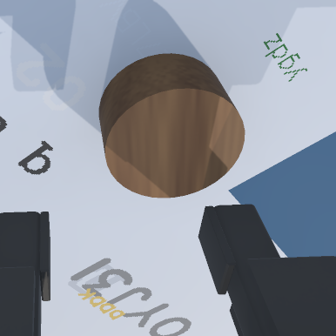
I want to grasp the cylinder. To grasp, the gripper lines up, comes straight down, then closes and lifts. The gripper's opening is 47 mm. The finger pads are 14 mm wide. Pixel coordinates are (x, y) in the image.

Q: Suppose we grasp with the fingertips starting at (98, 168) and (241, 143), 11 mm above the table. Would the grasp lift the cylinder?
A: Yes.
